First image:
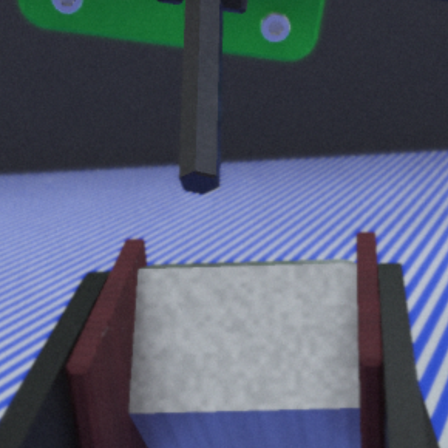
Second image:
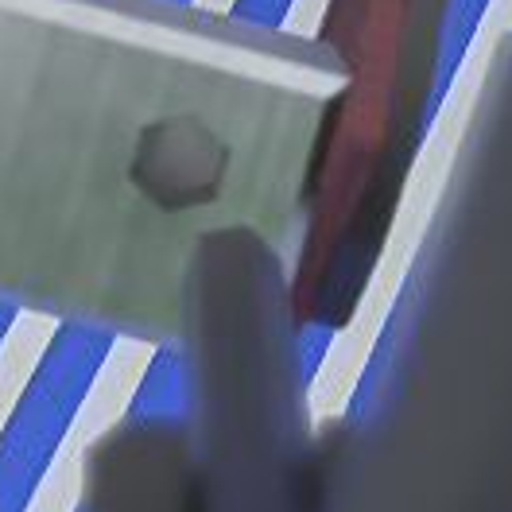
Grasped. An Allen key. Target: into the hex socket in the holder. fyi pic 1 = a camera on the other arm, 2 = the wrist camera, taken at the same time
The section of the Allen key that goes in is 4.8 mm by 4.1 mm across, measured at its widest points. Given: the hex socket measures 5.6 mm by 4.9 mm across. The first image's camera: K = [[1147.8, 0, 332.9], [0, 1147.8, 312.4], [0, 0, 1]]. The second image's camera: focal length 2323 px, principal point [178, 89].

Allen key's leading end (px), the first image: [199, 184]
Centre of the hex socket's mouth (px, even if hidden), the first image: [223, 286]
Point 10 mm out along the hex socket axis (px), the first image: [226, 202]
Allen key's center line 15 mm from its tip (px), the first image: [202, 75]
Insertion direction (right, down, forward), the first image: [0.01, 0.90, -0.43]
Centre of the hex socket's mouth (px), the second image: [179, 163]
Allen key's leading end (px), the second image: [232, 269]
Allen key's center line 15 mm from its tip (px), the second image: [240, 361]
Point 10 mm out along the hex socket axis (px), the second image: [177, 199]
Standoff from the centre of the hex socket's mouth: 13.4 mm
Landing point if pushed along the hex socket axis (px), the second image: [228, 213]
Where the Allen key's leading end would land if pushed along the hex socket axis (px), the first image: [194, 295]

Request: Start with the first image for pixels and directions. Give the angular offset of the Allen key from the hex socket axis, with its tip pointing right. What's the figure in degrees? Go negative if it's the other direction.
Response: 1

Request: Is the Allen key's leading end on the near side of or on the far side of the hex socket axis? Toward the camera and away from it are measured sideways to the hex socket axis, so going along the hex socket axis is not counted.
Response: Far side

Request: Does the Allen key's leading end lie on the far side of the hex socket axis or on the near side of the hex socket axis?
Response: Far side

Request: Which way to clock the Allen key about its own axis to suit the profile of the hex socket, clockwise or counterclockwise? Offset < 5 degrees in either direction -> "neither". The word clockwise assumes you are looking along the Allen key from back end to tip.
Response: neither

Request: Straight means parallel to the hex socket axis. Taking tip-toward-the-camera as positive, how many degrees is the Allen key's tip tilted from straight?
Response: 2 degrees

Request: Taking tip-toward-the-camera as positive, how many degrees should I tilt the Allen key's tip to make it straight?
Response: -2 degrees
